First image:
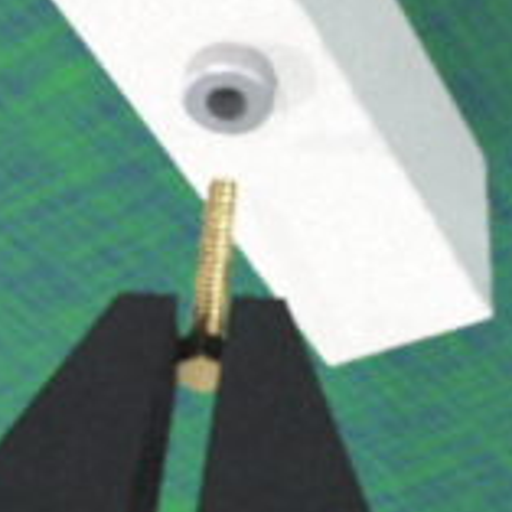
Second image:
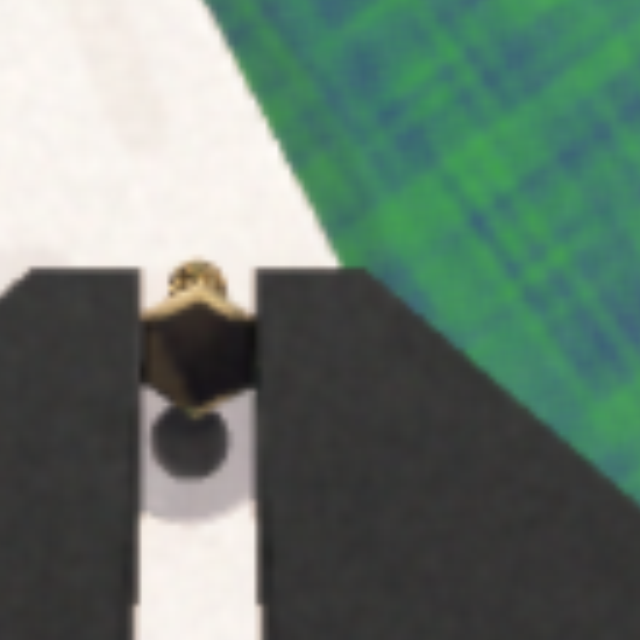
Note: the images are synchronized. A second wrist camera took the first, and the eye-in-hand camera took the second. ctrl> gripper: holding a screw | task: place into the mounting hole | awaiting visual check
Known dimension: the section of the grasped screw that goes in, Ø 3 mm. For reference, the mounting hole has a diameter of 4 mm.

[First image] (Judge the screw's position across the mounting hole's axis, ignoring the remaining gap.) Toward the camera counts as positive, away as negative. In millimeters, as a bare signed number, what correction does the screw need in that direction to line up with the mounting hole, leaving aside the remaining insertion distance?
7.9
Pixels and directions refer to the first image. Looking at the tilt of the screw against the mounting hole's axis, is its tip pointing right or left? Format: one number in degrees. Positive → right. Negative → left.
0.0
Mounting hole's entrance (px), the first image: (227, 103)
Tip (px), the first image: (223, 185)
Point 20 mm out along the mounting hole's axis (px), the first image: (209, 256)
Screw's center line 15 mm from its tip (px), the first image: (210, 299)
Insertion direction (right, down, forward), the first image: [-0.01, -0.73, 0.68]
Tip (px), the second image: (197, 288)
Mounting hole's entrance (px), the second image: (189, 440)
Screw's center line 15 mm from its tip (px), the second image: (197, 327)
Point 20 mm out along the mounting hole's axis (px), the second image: (188, 515)
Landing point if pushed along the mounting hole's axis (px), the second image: (197, 282)
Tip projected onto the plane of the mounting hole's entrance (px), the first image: (225, 166)
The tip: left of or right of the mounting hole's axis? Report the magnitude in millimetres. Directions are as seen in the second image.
0.4 mm right
